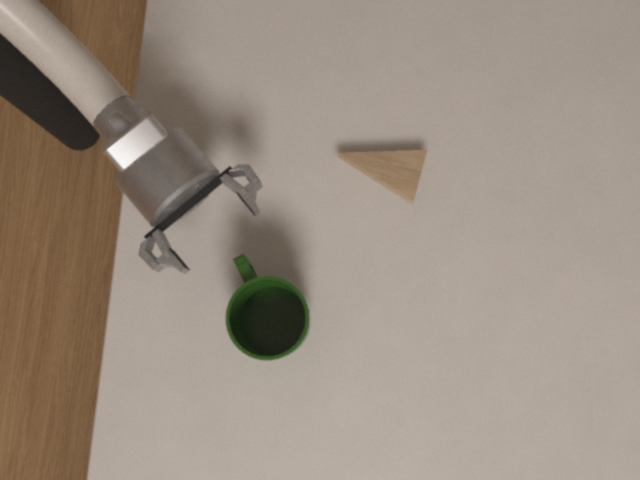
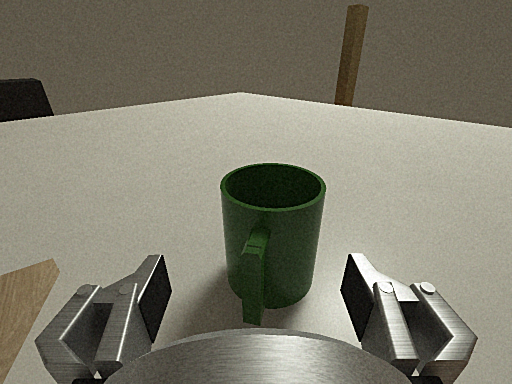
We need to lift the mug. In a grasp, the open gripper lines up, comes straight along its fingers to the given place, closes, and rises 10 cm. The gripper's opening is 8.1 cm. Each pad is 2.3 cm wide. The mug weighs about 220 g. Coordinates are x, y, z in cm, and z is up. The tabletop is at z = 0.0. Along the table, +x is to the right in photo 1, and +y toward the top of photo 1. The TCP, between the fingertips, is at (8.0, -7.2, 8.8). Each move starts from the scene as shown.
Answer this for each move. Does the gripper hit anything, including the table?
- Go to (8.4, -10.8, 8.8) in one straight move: No
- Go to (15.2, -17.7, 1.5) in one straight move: Yes
